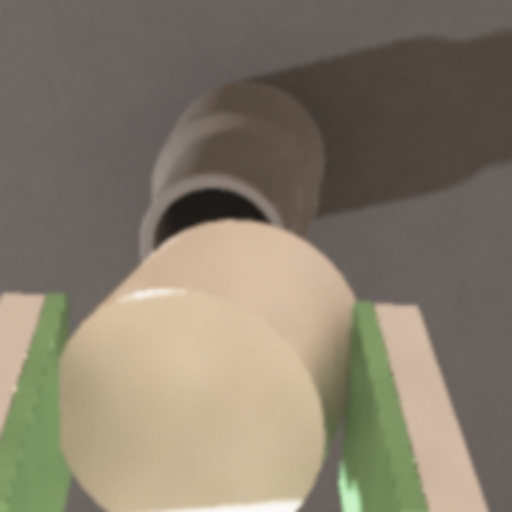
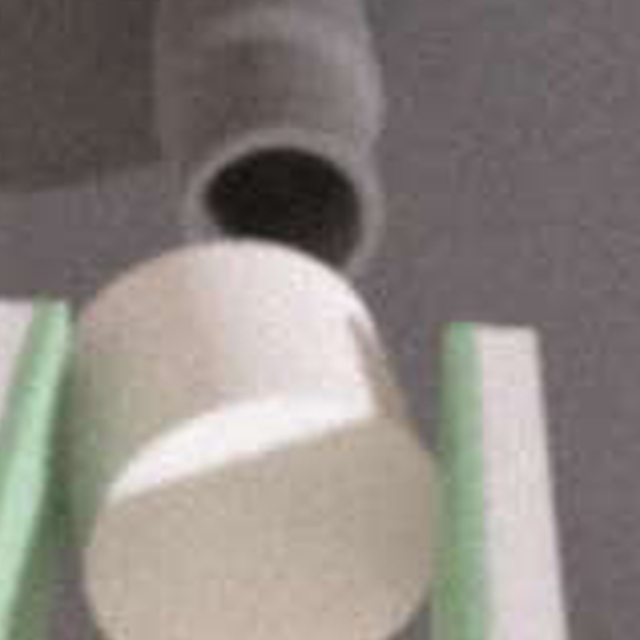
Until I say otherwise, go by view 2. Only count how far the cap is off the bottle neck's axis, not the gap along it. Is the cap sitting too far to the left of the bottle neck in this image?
Yes

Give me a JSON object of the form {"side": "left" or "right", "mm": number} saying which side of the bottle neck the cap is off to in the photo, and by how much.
{"side": "left", "mm": 5.3}

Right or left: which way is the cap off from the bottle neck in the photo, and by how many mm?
Left, 5.3 mm

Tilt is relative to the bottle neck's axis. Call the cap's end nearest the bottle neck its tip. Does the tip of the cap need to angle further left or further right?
Further right

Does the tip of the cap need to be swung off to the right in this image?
Yes.

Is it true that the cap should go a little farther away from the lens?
Yes

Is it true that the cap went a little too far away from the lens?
No

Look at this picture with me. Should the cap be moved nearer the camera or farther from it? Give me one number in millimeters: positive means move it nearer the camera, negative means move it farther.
-0.6 mm
